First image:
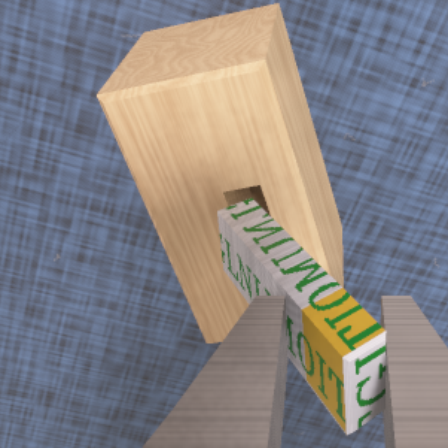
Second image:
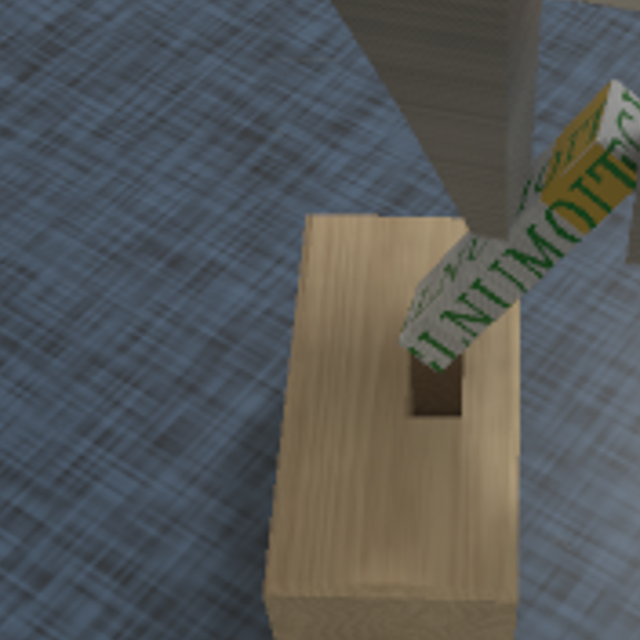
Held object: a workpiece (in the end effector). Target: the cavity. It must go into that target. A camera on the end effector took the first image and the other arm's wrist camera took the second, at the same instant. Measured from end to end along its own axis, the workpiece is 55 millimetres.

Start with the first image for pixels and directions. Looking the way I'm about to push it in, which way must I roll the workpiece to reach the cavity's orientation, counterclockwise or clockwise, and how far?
Counterclockwise, 12.6°.
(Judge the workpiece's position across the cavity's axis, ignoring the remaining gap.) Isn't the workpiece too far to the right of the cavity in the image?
No
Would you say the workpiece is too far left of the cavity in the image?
Yes
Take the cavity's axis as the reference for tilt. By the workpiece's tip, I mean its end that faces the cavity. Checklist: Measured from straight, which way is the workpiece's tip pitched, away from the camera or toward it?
The tip is pitched 17.1° away from the camera.
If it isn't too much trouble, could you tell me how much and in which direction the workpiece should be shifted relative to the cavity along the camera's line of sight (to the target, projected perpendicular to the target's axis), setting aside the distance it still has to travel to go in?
2 mm away from the camera
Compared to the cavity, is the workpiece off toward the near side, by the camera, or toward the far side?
Toward the near side, 2 mm.
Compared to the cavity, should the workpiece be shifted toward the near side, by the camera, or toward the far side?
Toward the far side, 2 mm.
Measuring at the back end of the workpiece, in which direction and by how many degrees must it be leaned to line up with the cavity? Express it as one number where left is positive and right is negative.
+30.9°
